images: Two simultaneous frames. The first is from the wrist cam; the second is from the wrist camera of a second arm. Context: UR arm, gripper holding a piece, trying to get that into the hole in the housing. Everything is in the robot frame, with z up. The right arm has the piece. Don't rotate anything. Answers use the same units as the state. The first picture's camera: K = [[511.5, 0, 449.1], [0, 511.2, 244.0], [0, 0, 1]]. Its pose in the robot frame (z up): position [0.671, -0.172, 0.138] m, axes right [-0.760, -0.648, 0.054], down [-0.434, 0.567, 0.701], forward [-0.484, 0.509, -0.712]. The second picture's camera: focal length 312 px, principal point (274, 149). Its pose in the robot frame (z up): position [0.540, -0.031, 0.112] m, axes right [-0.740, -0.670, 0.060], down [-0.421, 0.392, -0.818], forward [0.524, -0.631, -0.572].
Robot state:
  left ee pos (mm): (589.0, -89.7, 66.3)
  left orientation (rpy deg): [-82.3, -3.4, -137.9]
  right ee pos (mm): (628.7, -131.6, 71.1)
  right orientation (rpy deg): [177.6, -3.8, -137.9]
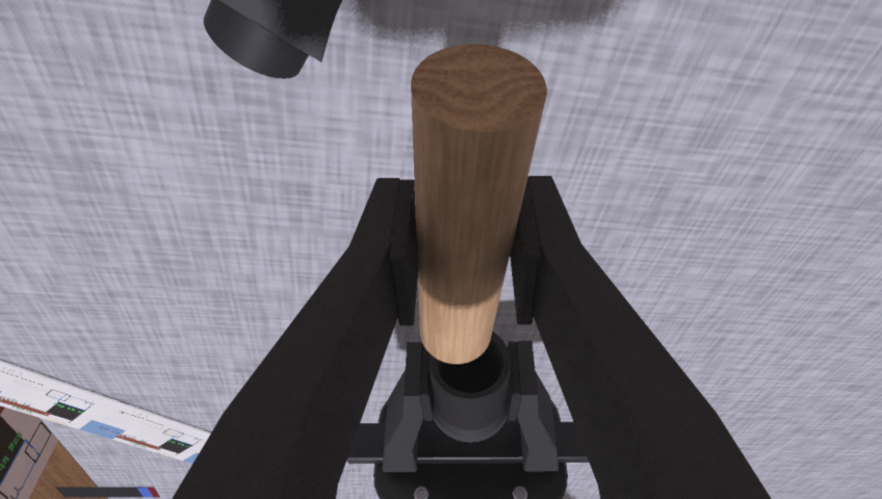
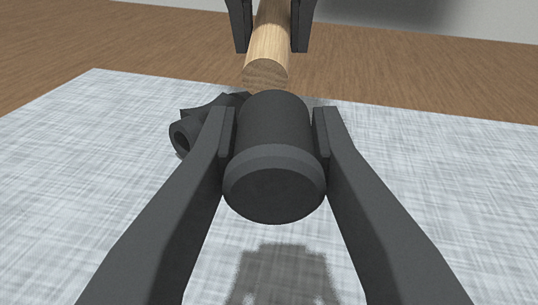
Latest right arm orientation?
[177.6, -3.8, -137.9]
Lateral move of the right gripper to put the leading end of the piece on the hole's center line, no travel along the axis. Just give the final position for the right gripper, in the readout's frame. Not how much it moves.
(626.4, -134.0, 69.5)
